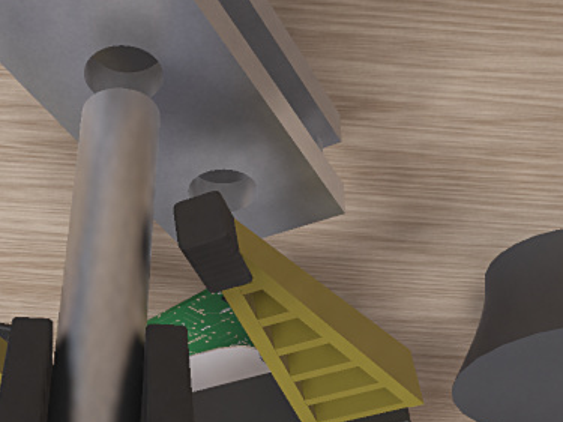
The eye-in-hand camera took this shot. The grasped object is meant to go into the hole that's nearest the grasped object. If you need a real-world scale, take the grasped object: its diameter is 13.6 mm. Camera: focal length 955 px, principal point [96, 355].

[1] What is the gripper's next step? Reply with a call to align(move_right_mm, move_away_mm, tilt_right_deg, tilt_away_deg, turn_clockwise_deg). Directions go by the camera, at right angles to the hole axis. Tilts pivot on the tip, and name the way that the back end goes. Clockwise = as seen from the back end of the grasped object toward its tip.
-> align(-0.2, -0.2, 0, 0, 0)
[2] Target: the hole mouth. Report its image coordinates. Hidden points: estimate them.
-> [123, 75]
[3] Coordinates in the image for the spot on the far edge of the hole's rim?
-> [121, 103]
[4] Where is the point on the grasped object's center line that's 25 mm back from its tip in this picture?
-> [111, 224]
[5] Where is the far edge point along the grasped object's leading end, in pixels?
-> [120, 125]
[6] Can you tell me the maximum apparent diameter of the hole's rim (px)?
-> 80
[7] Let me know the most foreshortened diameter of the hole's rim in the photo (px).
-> 58
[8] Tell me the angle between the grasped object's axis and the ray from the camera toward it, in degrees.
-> 47
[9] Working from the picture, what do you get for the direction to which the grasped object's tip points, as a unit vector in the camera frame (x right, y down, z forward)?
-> [0.08, -0.88, 0.47]
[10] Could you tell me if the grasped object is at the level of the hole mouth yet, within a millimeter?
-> No
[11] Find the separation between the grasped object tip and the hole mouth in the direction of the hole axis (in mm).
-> 7
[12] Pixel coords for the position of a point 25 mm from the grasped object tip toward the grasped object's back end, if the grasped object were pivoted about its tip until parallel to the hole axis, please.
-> [111, 224]
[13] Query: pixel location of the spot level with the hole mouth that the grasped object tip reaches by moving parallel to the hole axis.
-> [124, 76]
